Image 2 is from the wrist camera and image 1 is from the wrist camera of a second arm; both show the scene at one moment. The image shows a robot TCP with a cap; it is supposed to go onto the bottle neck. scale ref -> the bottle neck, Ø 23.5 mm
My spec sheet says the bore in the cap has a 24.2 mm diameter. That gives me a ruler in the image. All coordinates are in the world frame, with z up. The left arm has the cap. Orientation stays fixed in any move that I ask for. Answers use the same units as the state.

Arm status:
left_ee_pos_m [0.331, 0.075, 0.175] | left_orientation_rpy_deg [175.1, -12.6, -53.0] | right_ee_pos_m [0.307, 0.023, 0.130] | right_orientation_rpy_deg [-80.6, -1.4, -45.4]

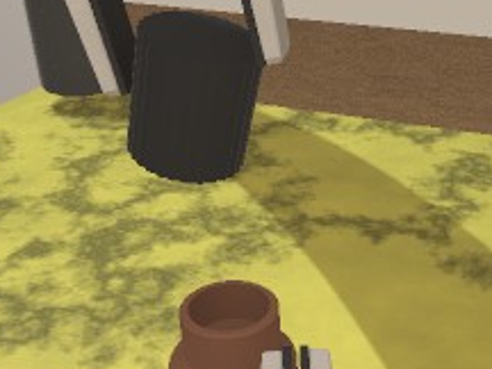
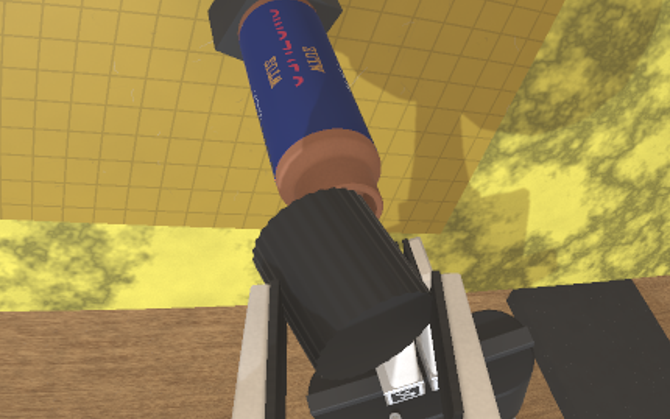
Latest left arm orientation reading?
[175.1, -12.6, -53.0]
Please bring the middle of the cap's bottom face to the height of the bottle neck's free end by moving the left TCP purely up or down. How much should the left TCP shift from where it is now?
[0.000, 0.000, -0.027]
